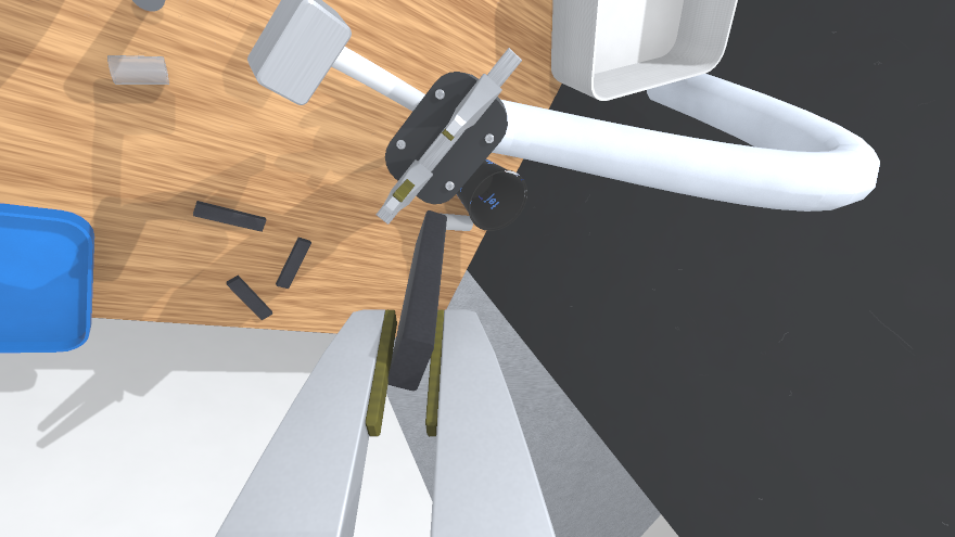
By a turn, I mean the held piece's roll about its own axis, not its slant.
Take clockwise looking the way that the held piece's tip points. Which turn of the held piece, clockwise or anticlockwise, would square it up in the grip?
anticlockwise

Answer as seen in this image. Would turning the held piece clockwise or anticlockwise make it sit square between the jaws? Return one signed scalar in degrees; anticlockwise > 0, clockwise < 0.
19

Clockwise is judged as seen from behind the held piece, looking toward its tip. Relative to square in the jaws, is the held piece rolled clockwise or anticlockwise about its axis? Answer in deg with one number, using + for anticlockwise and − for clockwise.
-19

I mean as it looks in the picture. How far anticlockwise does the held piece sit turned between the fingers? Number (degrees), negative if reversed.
-19
